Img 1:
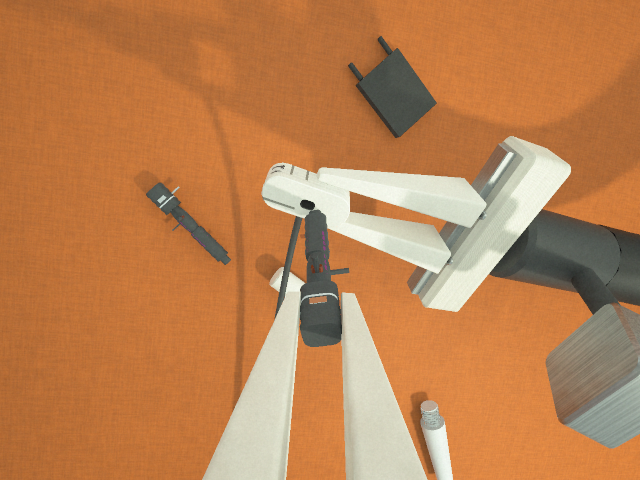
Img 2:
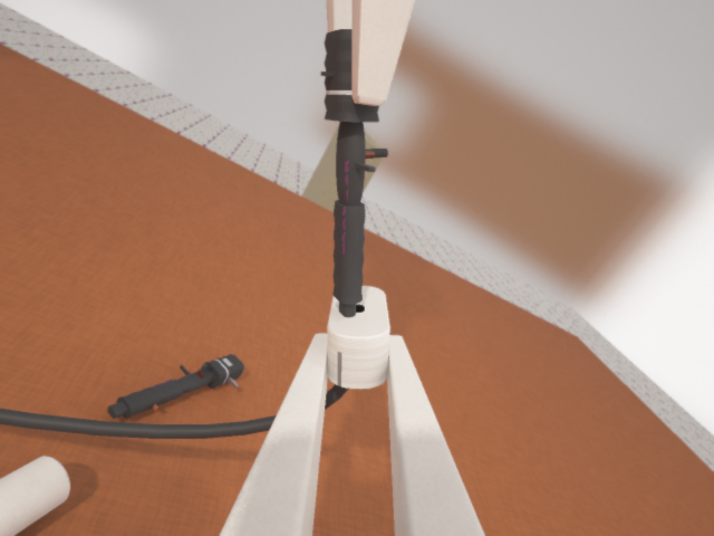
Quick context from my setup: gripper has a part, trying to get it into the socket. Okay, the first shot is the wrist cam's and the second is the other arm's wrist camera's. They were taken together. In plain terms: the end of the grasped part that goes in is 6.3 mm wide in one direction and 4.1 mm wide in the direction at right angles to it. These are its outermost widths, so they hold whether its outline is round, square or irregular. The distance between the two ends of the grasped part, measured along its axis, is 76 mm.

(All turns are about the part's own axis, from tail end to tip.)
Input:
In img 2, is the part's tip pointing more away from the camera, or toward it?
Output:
away
